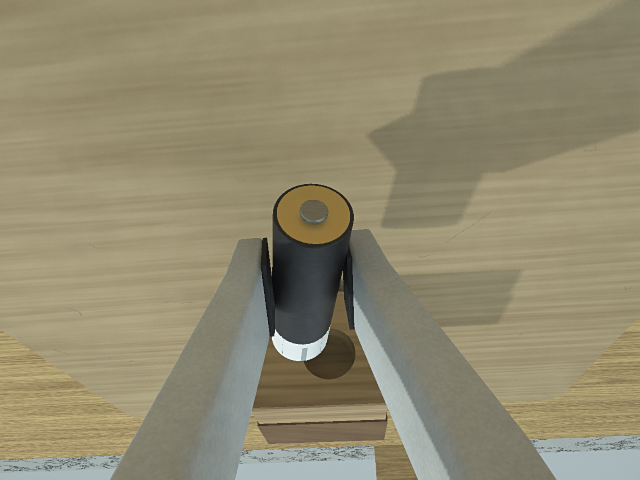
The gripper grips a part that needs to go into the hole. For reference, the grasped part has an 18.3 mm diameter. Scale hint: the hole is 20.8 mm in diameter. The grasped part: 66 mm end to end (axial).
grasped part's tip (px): [299, 334]
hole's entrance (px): [328, 353]
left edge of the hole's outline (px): [302, 357]
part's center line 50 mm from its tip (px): [309, 250]
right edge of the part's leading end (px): [327, 331]
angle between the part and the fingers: 63°
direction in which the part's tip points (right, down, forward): [-0.08, 0.58, 0.81]
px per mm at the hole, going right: 2.6
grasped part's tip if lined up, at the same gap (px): [324, 314]
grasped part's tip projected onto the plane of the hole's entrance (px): [308, 371]
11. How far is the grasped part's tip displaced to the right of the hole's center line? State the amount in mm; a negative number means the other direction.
-9.1
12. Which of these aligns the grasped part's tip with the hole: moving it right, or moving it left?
right
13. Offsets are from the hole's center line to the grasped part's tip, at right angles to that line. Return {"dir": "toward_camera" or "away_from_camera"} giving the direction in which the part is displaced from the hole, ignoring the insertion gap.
{"dir": "toward_camera"}
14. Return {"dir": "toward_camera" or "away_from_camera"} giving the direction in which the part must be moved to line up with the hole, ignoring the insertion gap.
{"dir": "away_from_camera"}
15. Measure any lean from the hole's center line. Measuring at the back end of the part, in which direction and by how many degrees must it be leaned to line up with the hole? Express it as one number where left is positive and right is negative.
+8°
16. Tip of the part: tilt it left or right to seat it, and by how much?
Right by 8°
